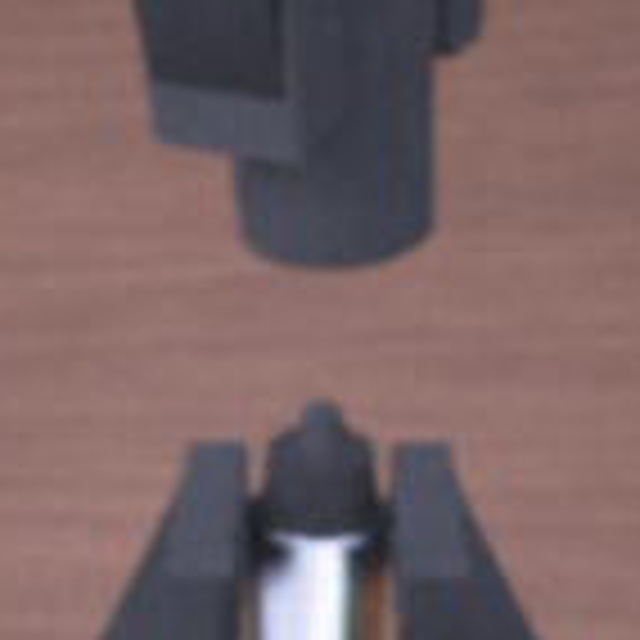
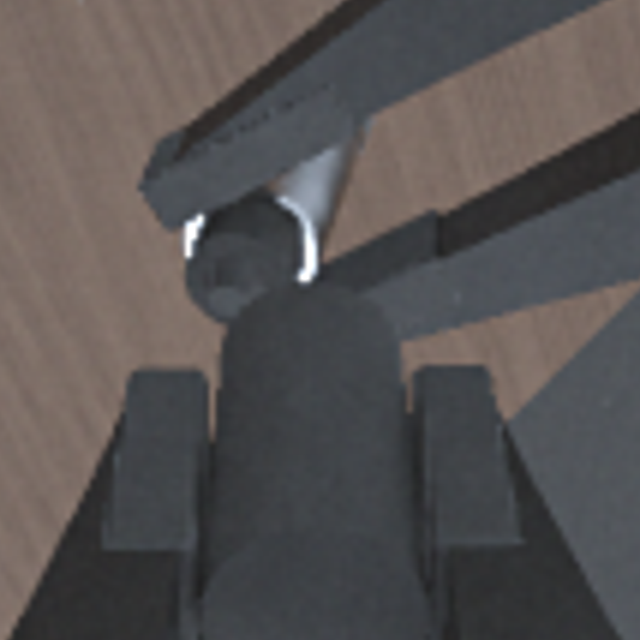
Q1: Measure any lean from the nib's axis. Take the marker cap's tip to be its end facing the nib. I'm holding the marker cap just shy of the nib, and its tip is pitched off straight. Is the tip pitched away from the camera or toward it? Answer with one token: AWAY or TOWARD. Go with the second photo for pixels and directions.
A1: AWAY
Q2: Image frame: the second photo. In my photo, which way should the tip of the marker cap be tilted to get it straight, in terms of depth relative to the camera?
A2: Toward the camera
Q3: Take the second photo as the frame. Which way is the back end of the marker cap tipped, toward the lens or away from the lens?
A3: Toward the lens
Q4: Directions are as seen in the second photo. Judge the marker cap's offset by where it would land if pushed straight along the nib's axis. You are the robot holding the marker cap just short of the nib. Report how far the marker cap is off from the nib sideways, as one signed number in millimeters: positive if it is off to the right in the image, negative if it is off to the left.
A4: +11.6 mm
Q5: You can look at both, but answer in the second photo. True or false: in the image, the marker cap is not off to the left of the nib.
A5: True
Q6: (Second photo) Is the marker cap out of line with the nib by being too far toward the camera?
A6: Yes
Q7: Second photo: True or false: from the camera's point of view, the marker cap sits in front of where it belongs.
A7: True
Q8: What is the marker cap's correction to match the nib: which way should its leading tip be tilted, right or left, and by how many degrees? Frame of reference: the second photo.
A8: Right, 10 degrees
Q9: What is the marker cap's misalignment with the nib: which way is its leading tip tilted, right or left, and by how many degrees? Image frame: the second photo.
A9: Left, 10 degrees
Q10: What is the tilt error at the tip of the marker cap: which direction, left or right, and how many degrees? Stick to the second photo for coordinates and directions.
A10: Left, 10°
